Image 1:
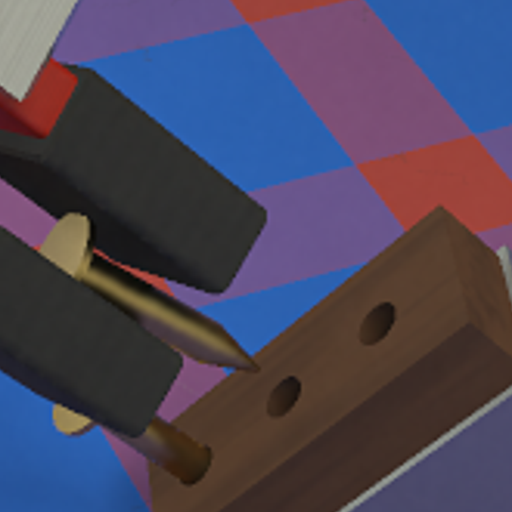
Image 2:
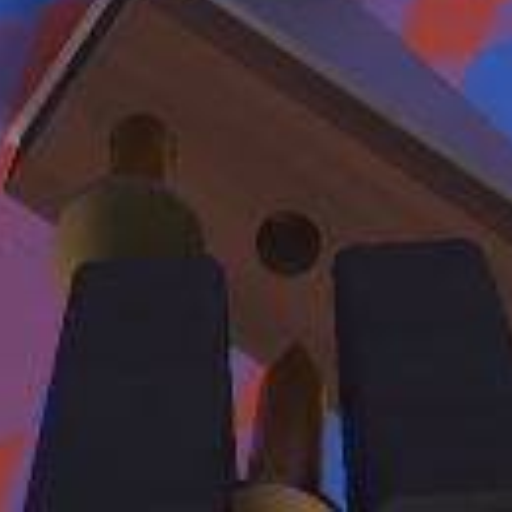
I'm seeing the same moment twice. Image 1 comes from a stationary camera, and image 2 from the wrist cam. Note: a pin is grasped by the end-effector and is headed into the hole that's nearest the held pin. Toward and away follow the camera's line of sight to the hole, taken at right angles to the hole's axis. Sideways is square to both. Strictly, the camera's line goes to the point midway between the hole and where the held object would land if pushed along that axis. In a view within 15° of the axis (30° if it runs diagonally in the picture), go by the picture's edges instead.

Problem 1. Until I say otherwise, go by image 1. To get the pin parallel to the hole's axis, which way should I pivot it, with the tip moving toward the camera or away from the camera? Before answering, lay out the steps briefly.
If it were straight, the pin would be seen about 56° from end-on
It's seen about 60° from end-on
Its tail end leans 60 - 56 = 4° away from the camera, so its tip points toward the camera
Answer: away
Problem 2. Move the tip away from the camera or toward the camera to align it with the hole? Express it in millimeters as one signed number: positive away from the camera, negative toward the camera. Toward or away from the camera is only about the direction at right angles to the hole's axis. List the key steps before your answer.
Image 1: tip at (258, 370), hole at (283, 397)
Image 2: tip at (298, 345), hole at (288, 244)
Let g be the gap along the axis, d the offset away from image 1's camera, and s the offset downward in image 1
s ≈ -0.8 mm
In image 1 it looks 4.2 mm out along the axis: 0.82 g + 0.57 d = 4.2
In image 2 it looks 7.1 mm out along the axis: 0.43 g - 0.89 d - 0.16 s = 7.1
Solving: g = 7.9 mm, d = -4.0 mm
Answer: 4.0
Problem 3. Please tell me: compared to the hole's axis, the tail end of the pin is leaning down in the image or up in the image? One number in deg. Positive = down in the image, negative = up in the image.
6
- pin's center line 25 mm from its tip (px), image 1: (84, 273)
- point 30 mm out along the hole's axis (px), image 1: (102, 265)
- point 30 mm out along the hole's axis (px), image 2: (309, 476)
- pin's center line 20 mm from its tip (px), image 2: (282, 496)
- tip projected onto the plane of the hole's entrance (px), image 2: (293, 293)
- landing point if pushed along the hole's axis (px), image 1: (303, 403)
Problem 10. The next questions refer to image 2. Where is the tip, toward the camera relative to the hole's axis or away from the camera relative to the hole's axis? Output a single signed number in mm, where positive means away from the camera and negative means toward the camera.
4.1
